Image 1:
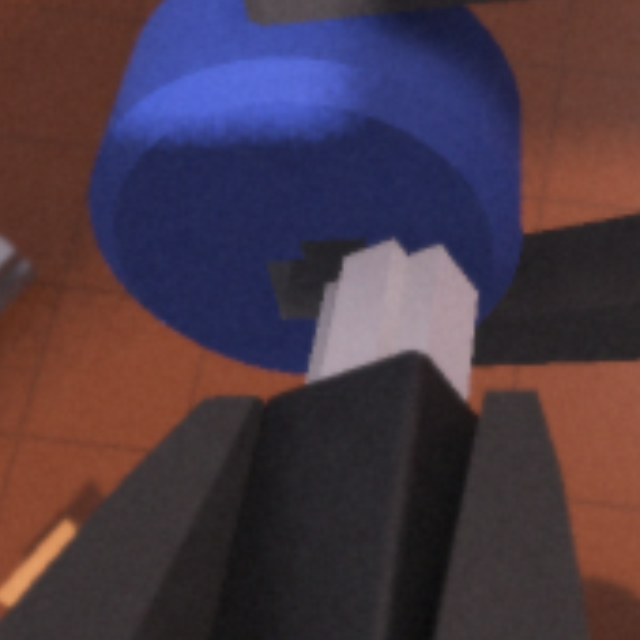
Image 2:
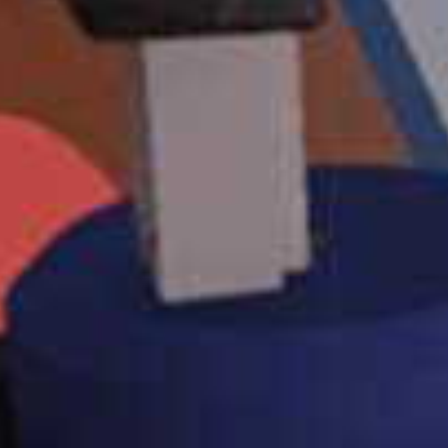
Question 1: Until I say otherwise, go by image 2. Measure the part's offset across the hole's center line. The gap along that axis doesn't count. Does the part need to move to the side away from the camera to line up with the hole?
Yes
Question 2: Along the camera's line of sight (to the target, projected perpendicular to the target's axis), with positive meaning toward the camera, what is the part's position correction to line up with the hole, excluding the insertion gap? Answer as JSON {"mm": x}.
{"mm": -5}
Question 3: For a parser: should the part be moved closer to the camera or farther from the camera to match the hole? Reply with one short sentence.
It should be moved farther from the camera.
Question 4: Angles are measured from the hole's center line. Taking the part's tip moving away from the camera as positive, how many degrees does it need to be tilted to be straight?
3°
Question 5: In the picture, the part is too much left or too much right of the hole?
Too much left
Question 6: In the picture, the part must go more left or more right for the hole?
More right
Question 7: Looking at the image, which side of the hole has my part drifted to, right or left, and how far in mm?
Left, 1 mm
